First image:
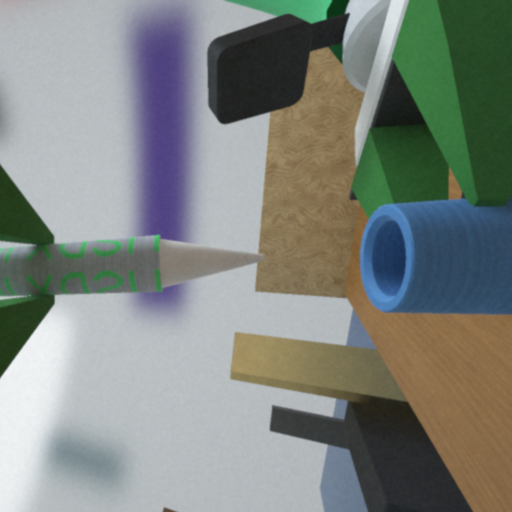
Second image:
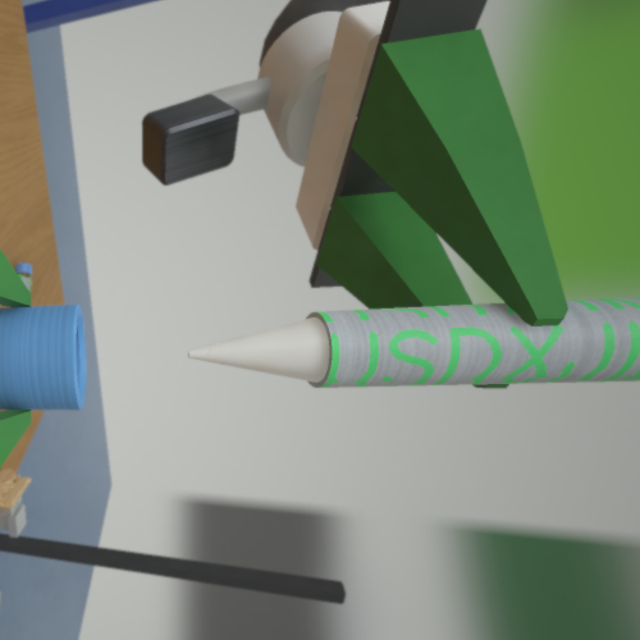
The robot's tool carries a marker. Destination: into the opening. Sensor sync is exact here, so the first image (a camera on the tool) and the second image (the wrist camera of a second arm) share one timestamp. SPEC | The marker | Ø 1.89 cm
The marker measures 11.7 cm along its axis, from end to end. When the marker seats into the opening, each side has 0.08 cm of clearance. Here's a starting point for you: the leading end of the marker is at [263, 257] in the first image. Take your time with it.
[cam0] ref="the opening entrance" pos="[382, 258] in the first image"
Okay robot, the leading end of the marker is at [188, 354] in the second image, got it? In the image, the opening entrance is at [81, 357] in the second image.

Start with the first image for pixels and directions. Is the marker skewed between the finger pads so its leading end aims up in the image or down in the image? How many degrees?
up, 3°
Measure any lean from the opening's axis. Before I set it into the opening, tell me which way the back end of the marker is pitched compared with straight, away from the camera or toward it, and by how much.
Toward the camera by 2°
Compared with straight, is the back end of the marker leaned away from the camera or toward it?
Toward the camera
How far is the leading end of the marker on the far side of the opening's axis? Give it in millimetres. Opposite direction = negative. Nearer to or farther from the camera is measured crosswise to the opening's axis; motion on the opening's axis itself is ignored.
1.2
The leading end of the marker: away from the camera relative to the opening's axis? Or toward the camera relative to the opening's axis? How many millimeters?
away, 1.2 mm
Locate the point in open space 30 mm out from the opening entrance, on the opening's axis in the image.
[257, 262]
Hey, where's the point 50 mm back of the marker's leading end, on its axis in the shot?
[103, 266]
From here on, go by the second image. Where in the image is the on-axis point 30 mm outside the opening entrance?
[195, 354]
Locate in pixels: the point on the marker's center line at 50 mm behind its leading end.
[403, 346]
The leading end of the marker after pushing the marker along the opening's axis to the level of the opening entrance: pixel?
[80, 356]
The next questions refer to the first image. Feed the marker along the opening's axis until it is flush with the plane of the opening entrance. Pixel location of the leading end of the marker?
[380, 253]
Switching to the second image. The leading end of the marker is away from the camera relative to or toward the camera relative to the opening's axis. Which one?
toward
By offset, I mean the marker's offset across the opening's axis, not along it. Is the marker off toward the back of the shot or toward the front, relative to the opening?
Toward the front
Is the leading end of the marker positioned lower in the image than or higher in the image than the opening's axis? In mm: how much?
higher, 0.1 mm
